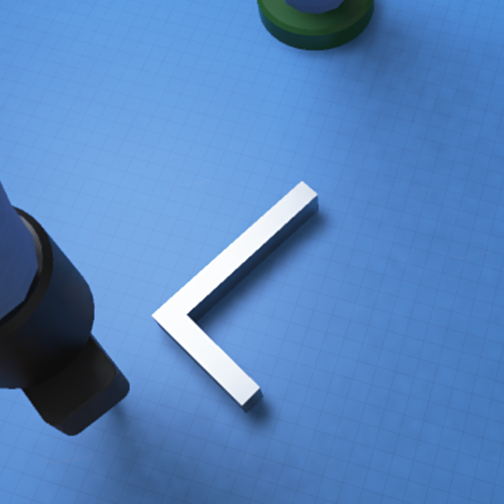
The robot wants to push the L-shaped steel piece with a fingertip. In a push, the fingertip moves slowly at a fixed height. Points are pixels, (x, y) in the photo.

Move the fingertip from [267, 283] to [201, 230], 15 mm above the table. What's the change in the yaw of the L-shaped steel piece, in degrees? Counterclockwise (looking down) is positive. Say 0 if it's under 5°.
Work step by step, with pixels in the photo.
In the photo, it goes mostly left.
The center of mass is at [232, 293].
The push's line passes above the center of mass.
Pushing left, above the center of mass, turns it counterclockwise.
Answer: 27
